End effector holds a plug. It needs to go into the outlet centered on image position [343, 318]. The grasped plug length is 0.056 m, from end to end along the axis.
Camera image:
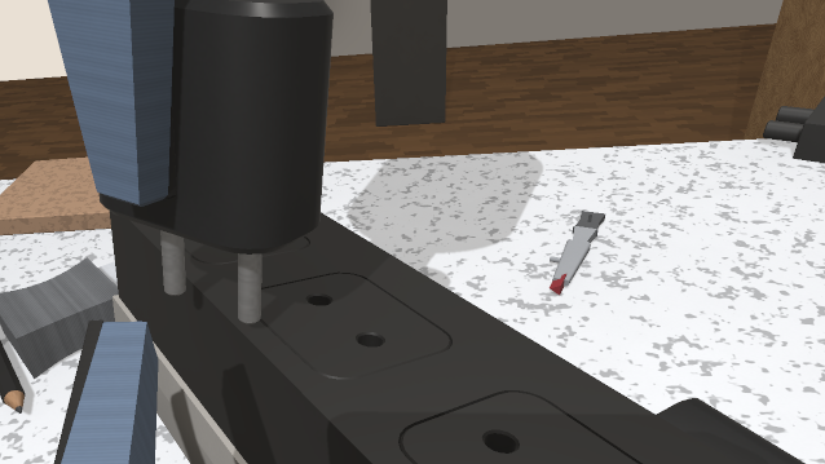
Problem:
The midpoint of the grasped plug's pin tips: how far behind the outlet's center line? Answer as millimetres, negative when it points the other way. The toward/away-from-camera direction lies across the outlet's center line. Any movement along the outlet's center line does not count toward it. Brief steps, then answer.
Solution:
Tip at (211, 305), outlet at (343, 318)
Gap along the axis ≈ 2.7 mm
Pushed straight in, it lands at (211, 317)
Its miss has a component of 2.8 px toward the viewer
Scale that way ≈ 2.34 px/mm
Offset = 2.8 / 2.34 = 1.2 mm
Final answer: -1.2
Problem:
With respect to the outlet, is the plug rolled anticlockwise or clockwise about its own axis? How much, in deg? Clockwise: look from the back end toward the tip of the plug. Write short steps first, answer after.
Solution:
Across its tip, its midline runs from (167, 289) to (258, 322)
Matched to the outlet, that would run from (188, 282) to (236, 331)
So it's rolled about 26° anticlockwise
Final answer: anticlockwise, 26°
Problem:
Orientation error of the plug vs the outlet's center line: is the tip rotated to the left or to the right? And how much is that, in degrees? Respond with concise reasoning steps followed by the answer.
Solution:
Tip at (211, 305)
50 mm back along its center line: (204, 30)
If it were straight, that would be at (202, 30)
The difference has a component of 1.9 px to the right
At about 6.27 px/mm, that's 1.9 / 6.27 = 0.3 mm
Its back end leans asin(0.3 / 50) = 0° that way
Final answer: 0°
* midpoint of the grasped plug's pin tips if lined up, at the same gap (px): (344, 306)
